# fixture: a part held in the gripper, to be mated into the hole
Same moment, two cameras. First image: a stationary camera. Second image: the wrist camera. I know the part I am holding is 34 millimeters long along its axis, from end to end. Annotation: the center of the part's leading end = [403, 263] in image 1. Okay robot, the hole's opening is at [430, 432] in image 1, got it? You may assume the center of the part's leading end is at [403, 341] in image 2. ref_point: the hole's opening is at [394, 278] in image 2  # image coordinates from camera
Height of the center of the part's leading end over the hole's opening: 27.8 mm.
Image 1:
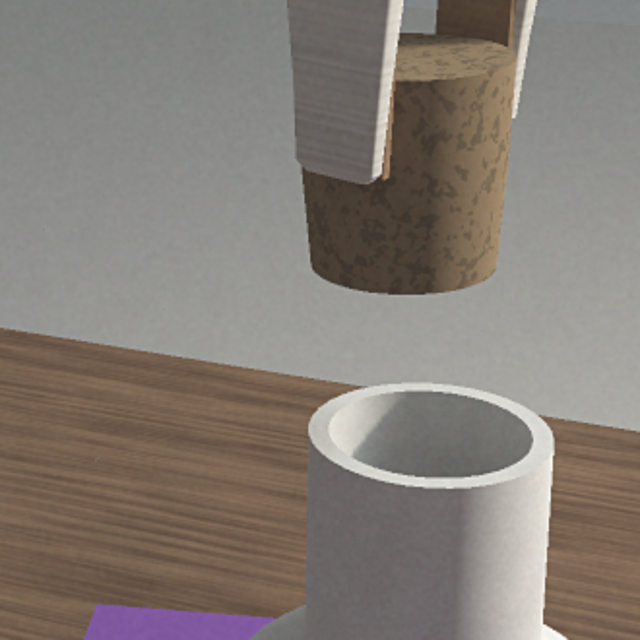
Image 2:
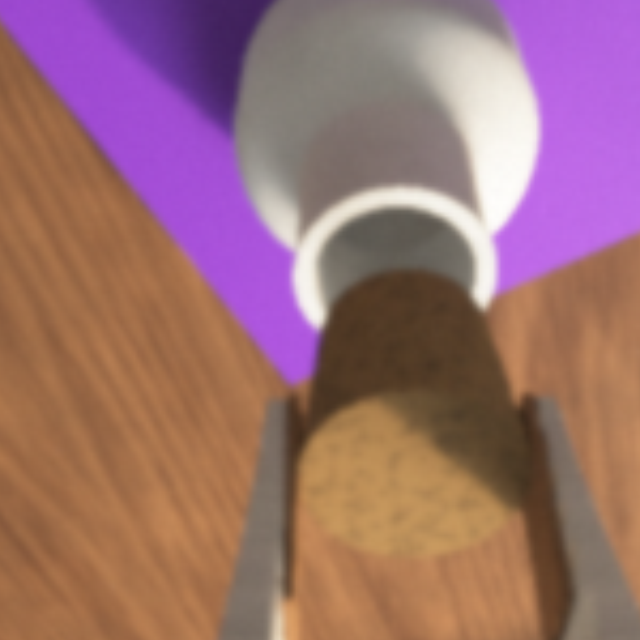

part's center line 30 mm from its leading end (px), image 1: [404, 81]
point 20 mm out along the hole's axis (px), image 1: [434, 317]
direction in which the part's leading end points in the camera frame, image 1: [0.03, 0.96, 0.27]
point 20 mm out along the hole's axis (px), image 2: [399, 341]
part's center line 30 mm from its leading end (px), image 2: [413, 461]
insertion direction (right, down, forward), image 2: [0.01, -0.70, 0.71]
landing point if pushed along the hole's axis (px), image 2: [396, 251]
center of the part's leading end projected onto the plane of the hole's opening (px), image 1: [397, 422]
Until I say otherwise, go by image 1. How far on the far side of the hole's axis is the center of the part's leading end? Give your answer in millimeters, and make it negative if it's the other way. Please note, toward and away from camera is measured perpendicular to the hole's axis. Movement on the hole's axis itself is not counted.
3.2
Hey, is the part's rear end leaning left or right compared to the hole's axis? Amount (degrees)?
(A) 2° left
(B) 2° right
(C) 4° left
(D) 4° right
A
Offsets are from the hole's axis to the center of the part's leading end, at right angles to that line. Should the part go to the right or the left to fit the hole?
It should go to the right.
